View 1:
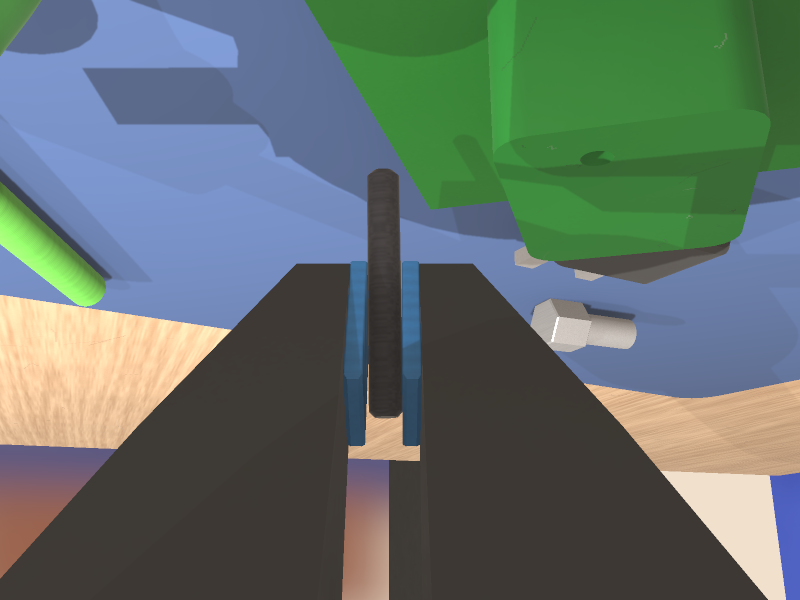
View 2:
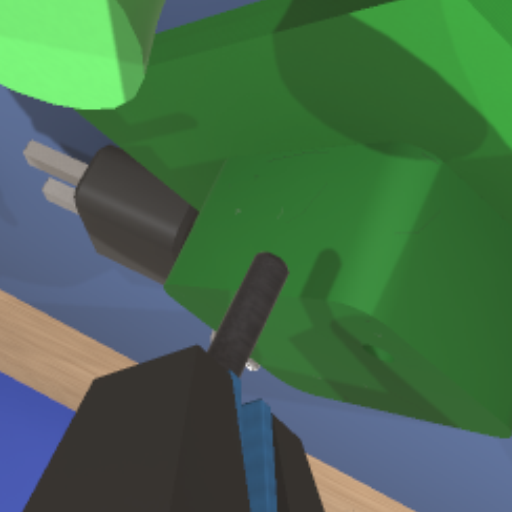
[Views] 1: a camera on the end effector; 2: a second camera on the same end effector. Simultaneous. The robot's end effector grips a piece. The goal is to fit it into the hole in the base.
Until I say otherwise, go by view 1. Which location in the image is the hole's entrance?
[597, 158]

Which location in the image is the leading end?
[383, 172]

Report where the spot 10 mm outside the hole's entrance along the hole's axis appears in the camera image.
[602, 221]

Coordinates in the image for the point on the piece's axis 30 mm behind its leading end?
[385, 376]

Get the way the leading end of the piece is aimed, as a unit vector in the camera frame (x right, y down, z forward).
[-0.02, -0.97, 0.23]

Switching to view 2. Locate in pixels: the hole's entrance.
[378, 353]

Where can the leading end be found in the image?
[274, 258]

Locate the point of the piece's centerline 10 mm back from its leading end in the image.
[238, 334]

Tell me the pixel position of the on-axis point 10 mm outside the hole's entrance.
[355, 423]

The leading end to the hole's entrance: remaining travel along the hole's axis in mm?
2.7 mm

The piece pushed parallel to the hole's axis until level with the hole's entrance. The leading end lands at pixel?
[283, 239]

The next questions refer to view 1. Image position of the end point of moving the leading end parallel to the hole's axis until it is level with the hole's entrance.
[383, 155]

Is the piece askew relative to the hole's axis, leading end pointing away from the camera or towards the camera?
towards

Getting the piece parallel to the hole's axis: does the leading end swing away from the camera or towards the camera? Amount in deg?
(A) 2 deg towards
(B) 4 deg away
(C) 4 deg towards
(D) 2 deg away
B

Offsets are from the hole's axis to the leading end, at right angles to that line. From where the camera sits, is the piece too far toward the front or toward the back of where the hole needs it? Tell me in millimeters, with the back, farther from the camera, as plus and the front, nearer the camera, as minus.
-5.0 mm

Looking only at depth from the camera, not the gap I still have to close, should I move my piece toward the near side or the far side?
Toward the far side.

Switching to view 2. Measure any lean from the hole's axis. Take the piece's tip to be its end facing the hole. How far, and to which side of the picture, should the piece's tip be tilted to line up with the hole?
3° to the left

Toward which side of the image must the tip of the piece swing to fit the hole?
Left
